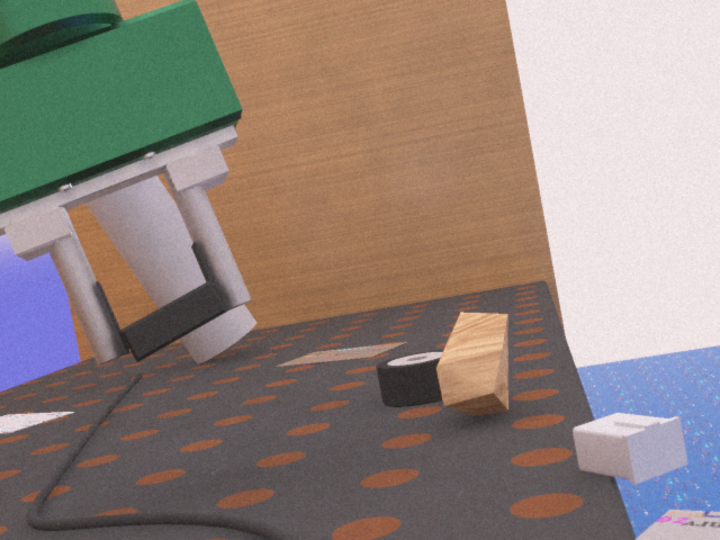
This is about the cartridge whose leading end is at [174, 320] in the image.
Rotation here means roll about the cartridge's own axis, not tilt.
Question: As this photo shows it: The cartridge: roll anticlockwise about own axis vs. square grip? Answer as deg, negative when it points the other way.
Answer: 6
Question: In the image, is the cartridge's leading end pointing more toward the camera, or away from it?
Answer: toward
